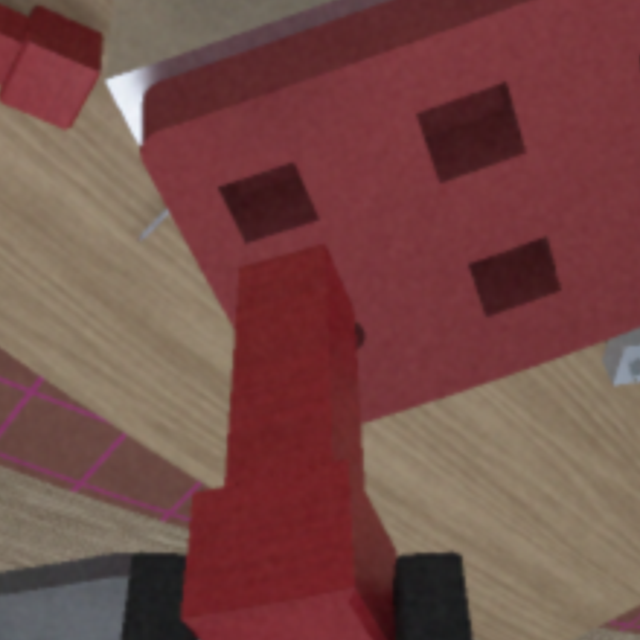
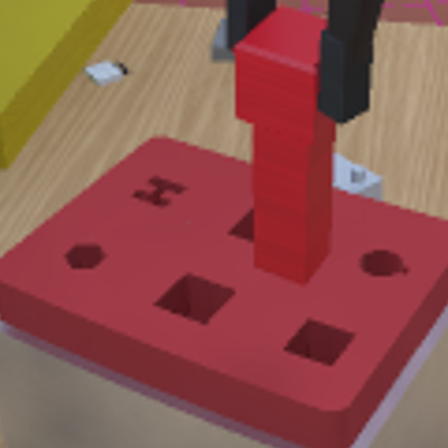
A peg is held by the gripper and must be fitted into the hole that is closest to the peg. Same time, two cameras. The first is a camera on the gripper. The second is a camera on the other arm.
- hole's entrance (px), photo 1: [269, 204]
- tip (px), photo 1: [297, 288]
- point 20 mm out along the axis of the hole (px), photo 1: [280, 280]
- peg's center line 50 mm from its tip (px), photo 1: [297, 559]
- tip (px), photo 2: [292, 259]
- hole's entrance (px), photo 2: [319, 342]
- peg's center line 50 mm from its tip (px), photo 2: [295, 87]
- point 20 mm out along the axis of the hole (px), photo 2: [318, 280]
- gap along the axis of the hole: 29.0 mm
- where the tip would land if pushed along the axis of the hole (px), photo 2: [295, 350]
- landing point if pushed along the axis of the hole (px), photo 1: [279, 173]

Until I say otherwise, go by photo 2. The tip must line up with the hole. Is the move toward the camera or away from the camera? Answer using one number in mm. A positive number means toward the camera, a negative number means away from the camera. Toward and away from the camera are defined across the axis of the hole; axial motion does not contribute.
-3.1

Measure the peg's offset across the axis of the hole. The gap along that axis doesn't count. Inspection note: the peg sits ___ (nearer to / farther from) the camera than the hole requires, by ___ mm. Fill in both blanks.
Nearer to, 3.1 mm

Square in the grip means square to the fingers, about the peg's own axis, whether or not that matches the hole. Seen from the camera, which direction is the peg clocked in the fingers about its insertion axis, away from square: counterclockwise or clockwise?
counterclockwise

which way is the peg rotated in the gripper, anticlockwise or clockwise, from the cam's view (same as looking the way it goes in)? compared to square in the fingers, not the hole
anticlockwise

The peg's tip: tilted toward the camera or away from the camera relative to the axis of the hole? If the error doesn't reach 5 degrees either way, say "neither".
away

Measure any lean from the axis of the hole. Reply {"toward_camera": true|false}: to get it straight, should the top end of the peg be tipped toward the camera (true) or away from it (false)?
{"toward_camera": false}

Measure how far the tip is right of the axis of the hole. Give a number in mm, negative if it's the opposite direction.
-6.1

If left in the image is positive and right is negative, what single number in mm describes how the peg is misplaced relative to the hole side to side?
+6.1 mm
